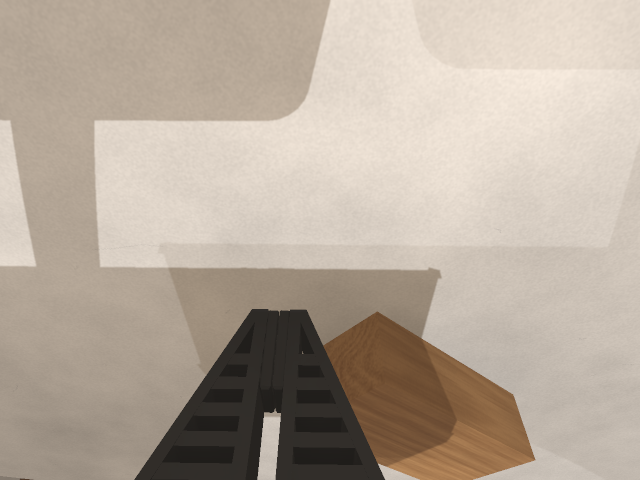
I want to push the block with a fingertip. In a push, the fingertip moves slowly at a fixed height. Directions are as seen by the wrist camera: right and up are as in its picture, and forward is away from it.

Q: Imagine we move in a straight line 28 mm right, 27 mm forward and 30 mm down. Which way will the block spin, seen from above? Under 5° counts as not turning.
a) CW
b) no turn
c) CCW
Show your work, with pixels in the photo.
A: The push goes from [280, 323] to [381, 406].
In the photo, it goes mostly right.
The center of mass is at [414, 410]. Projected to the push's height, it's at [417, 432].
The push's line passes through the center of mass.
Pushing right, through the center of mass, slides it with almost no turn.
Answer: b
